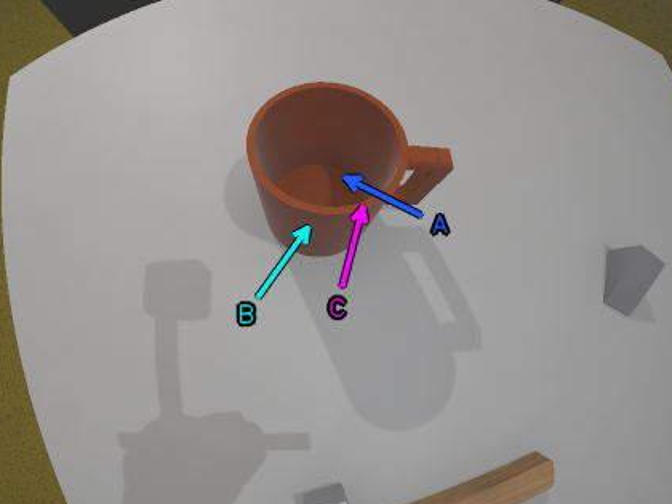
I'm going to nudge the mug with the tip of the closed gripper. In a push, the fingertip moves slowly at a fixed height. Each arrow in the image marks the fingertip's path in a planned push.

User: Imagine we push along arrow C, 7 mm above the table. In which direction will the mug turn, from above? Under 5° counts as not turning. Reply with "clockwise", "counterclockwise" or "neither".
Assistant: counterclockwise
